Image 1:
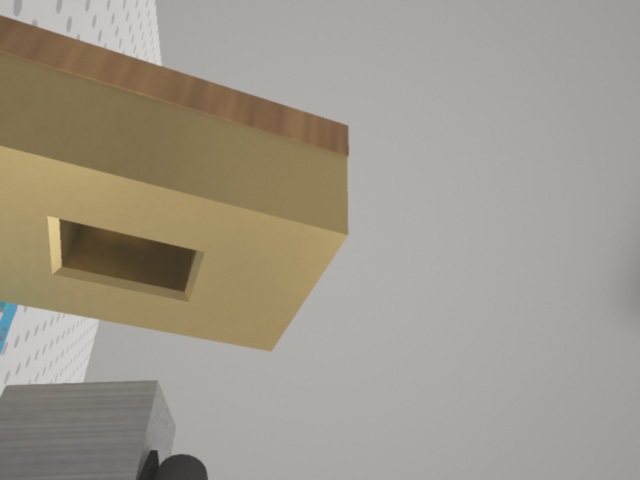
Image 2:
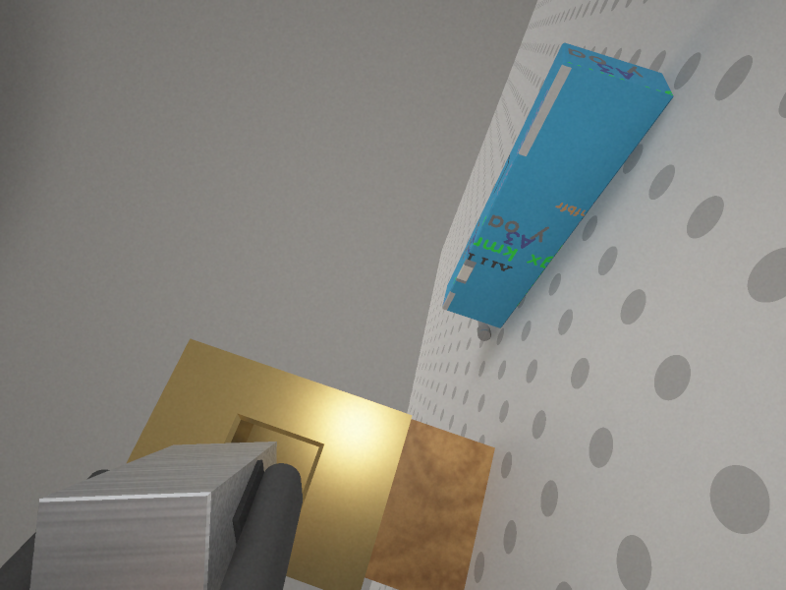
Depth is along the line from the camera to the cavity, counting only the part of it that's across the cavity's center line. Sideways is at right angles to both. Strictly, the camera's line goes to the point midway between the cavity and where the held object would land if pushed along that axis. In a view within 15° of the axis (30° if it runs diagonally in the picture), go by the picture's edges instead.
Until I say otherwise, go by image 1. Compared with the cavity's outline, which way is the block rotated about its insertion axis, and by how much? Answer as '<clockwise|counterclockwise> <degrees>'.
counterclockwise 20
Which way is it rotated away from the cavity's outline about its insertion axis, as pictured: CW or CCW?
CCW
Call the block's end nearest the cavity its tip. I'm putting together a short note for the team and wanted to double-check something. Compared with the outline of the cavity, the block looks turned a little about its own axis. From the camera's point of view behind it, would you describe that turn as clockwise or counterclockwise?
Counterclockwise
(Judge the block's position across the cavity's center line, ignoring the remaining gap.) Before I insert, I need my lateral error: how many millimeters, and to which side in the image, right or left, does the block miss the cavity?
3 mm, right
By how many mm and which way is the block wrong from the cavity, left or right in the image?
3 mm right
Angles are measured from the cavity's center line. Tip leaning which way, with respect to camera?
Away from the camera.
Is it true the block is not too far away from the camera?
Yes
